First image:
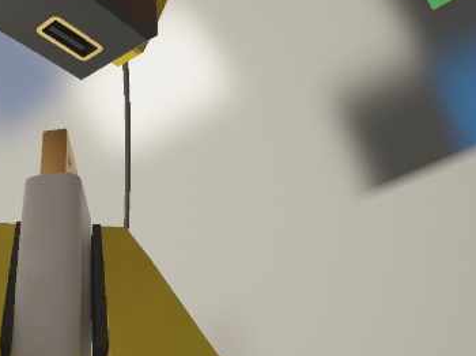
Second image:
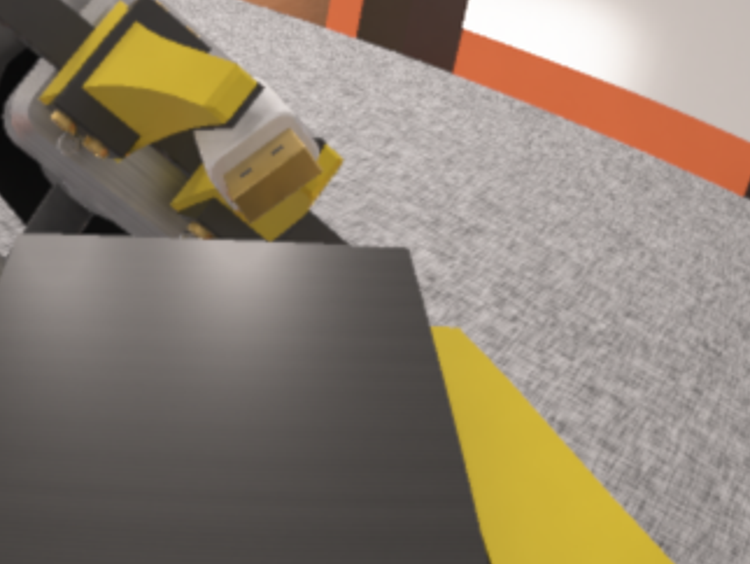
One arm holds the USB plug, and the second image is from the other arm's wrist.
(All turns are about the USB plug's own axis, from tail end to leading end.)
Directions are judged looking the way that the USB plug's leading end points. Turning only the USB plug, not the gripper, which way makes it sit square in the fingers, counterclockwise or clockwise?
Clockwise
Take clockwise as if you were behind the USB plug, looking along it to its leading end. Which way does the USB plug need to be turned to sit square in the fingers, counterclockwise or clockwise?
Clockwise
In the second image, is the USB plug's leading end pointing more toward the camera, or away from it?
Toward
